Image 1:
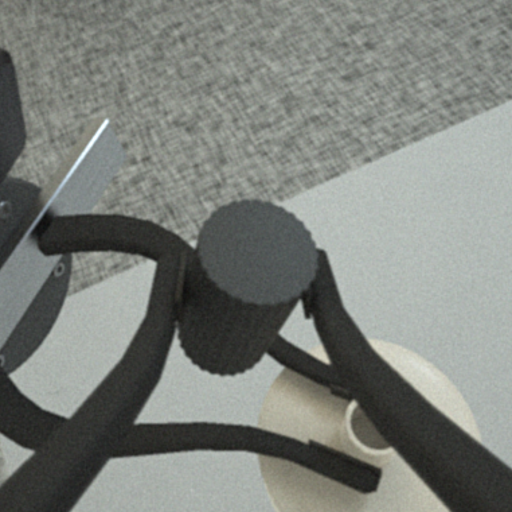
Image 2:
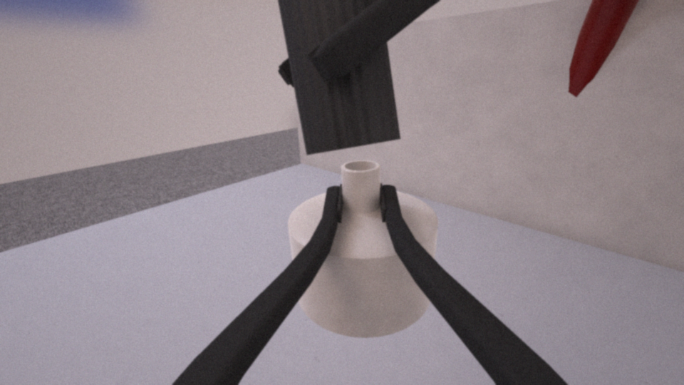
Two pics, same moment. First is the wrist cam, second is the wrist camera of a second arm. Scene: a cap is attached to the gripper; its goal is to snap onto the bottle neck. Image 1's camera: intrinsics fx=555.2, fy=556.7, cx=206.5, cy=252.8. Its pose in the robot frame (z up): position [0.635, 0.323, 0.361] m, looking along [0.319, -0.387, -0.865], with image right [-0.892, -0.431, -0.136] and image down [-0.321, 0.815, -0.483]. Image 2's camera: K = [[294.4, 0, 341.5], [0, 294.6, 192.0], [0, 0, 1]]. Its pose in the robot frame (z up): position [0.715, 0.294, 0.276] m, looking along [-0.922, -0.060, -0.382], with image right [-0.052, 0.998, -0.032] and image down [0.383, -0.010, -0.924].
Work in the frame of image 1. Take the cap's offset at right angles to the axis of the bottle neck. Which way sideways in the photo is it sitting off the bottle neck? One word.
left

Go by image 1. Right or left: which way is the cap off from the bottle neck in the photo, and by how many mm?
Left, 29.1 mm

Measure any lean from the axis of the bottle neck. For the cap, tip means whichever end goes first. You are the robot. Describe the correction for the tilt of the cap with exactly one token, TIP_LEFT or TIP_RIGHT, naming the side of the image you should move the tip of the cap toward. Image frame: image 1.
TIP_RIGHT

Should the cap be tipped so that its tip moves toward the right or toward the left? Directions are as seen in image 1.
Its tip should move toward the right.

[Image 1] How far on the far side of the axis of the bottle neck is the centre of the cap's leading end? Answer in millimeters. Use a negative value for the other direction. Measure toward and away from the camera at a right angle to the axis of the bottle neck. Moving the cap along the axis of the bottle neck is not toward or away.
11.5

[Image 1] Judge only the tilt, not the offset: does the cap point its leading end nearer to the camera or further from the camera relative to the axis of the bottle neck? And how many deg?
nearer, 3°

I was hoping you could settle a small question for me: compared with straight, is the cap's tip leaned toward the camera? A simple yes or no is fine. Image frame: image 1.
Yes
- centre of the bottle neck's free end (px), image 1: (376, 423)
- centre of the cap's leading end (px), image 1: (223, 331)
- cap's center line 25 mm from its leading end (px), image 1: (251, 265)
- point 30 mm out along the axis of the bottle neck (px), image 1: (403, 375)
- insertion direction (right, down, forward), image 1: [0.13, 0.49, 0.86]
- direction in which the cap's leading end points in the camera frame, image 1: [-0.14, 0.51, 0.85]
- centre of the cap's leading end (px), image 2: (353, 147)
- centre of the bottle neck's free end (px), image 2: (360, 165)
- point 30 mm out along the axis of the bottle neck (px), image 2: (358, 55)
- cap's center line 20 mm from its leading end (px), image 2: (334, 34)
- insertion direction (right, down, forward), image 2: [0.04, 0.92, 0.38]
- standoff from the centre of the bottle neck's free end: 13.4 mm
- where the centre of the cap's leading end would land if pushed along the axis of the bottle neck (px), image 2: (355, 211)
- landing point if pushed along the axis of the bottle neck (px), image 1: (230, 355)
